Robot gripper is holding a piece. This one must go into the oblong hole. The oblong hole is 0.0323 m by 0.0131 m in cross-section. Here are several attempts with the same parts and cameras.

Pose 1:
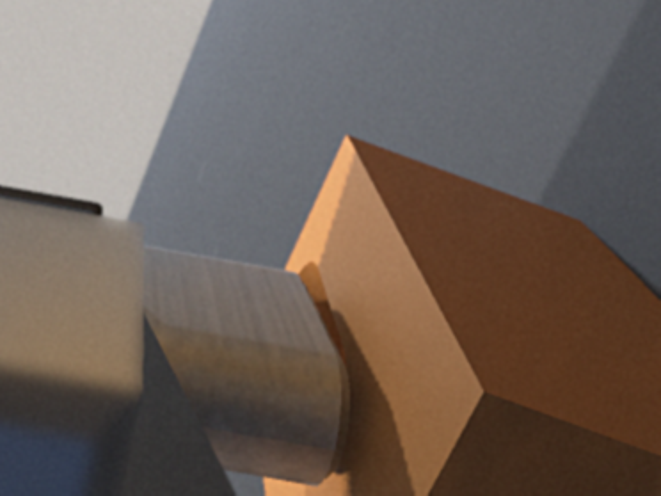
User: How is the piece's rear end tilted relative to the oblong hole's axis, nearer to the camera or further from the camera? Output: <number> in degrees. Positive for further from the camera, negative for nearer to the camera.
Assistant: +3
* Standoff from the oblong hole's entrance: 2 mm

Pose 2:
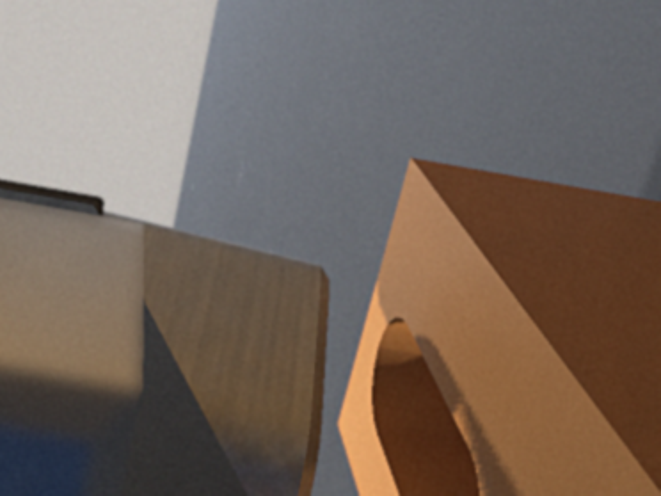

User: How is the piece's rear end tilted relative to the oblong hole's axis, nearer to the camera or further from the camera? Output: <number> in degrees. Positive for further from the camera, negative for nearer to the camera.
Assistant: +8
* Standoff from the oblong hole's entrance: 9 mm

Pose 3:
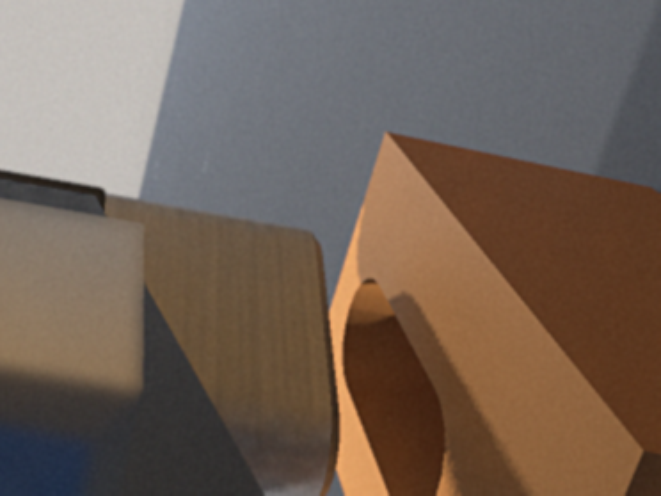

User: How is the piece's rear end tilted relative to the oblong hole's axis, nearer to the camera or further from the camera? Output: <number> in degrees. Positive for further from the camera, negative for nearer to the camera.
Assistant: +3
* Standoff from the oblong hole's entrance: 7 mm

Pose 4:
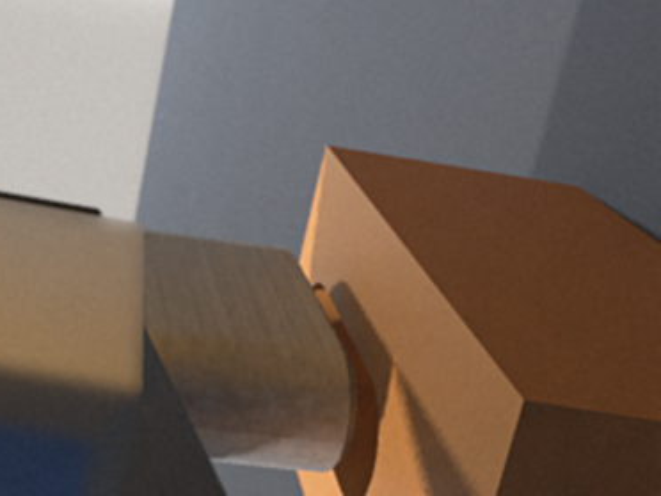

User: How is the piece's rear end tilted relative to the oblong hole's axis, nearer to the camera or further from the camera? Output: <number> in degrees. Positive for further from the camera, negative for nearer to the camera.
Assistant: -3
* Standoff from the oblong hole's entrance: 3 mm

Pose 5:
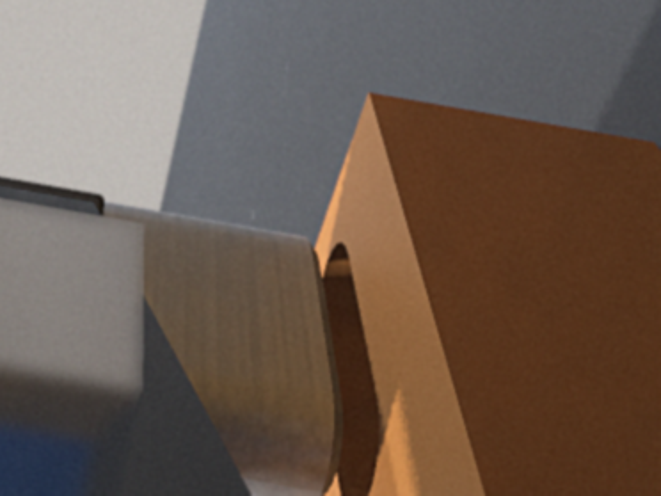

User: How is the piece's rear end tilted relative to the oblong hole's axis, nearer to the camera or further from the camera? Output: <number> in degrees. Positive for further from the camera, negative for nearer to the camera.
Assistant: 0
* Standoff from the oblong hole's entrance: 3 mm

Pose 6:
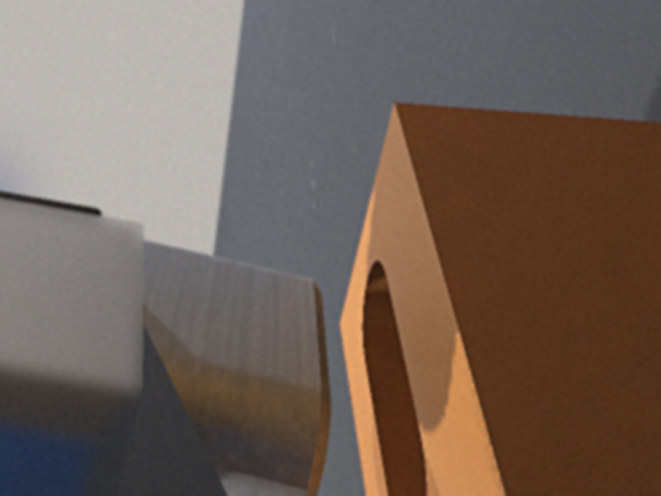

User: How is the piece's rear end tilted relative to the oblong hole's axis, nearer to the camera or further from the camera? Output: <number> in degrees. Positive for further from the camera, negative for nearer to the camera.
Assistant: +2
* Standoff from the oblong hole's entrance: 7 mm

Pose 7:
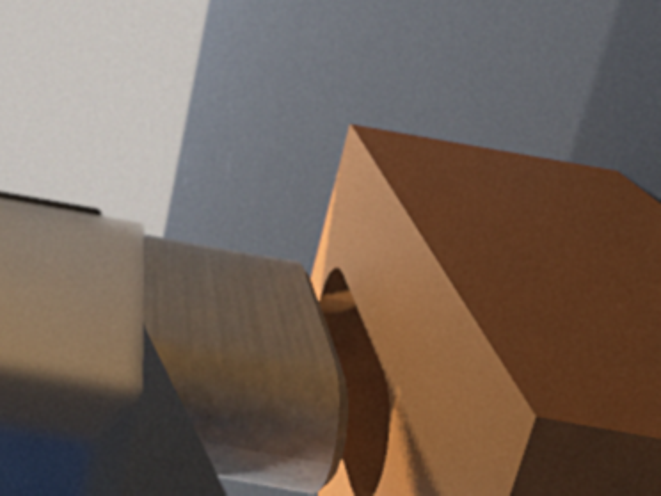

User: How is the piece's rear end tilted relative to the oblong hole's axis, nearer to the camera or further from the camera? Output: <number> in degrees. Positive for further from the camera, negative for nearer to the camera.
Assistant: 0
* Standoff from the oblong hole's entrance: 3 mm

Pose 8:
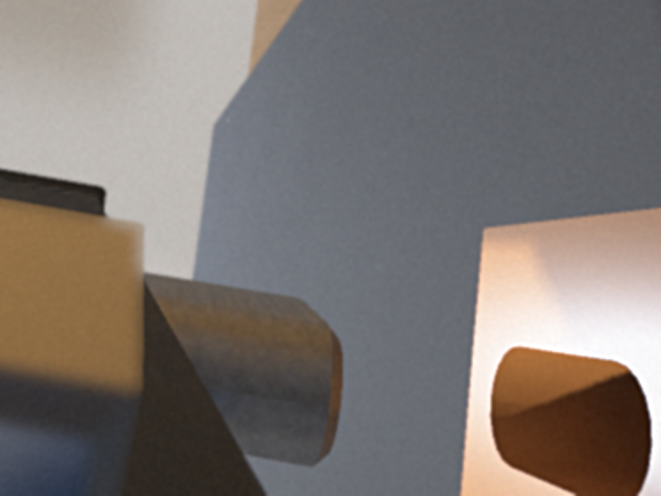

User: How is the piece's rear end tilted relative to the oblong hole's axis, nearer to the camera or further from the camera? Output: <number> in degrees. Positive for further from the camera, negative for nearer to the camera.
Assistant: +5
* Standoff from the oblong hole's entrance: 25 mm
